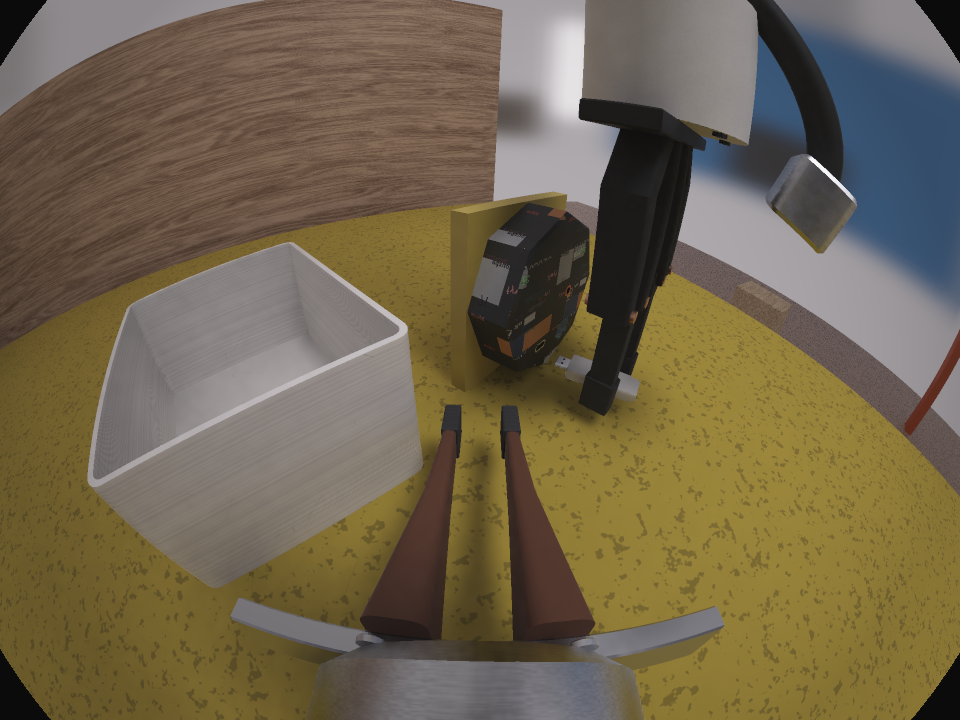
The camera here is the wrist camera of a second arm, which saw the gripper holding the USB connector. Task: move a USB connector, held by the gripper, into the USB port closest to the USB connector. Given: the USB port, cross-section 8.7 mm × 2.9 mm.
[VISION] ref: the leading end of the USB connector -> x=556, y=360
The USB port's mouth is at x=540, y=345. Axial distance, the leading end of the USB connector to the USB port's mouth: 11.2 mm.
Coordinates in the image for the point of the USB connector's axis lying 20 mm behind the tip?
x=592, y=374

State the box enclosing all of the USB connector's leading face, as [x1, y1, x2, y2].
[553, 355, 559, 366]

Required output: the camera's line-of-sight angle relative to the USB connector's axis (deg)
82

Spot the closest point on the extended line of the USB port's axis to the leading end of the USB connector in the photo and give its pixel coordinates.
x=558, y=354

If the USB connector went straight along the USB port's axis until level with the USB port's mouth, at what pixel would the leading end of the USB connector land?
x=538, y=352

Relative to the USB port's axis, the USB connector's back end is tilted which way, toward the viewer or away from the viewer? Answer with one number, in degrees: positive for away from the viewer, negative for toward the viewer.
+9

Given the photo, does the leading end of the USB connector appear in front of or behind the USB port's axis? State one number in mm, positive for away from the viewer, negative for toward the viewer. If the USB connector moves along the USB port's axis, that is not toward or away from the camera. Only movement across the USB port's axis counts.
+1.3

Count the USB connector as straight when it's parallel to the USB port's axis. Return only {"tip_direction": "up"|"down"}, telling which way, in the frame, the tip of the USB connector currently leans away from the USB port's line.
{"tip_direction": "down"}

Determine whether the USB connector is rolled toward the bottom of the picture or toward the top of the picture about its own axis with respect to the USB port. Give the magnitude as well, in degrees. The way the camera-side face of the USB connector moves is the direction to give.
Hard to tell from this view: somewhere between 17° up and 13° down. A closer look or another angle would help.

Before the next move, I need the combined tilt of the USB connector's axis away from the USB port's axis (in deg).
10
